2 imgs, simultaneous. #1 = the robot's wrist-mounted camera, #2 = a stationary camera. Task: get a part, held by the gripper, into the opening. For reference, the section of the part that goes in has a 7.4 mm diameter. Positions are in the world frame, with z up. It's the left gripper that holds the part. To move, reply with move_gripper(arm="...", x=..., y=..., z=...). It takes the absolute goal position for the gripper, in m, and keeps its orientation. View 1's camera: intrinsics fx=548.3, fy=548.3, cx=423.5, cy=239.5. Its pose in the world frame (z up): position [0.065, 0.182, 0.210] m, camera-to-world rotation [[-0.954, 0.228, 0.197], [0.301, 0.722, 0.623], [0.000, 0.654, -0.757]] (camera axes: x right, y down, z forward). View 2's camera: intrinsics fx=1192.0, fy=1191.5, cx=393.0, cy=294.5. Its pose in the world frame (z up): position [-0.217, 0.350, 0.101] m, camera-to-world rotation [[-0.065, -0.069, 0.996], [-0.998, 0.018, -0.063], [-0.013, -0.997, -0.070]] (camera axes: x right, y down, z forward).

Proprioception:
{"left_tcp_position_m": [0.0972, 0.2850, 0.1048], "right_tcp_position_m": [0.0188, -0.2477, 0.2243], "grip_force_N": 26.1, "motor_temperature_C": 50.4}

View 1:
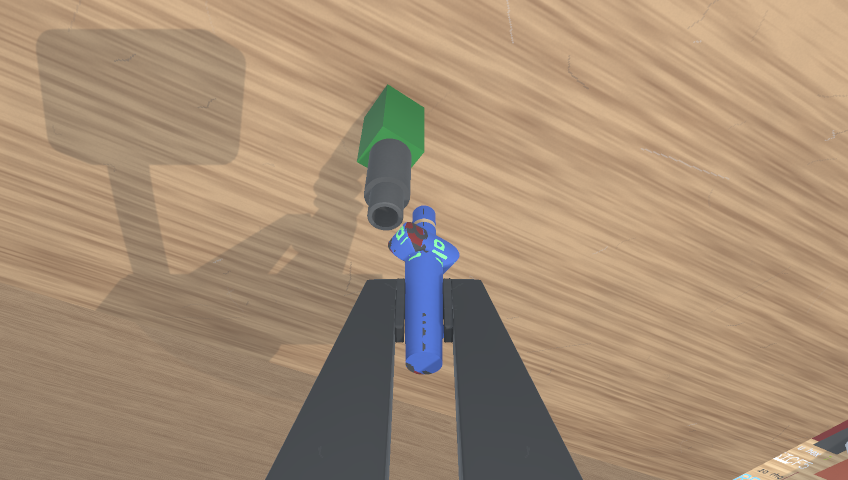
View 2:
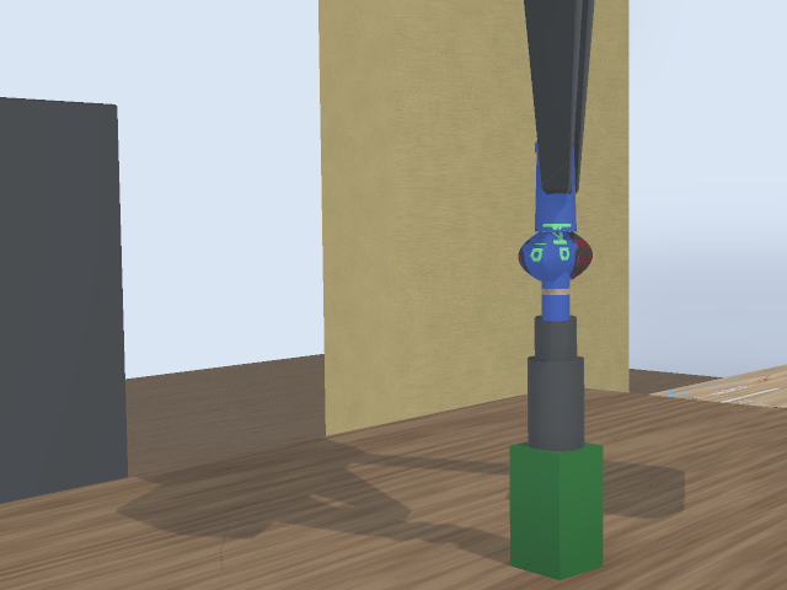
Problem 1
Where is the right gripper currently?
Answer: [0.0188, -0.2477, 0.2243]
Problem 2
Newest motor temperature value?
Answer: 50.4 C
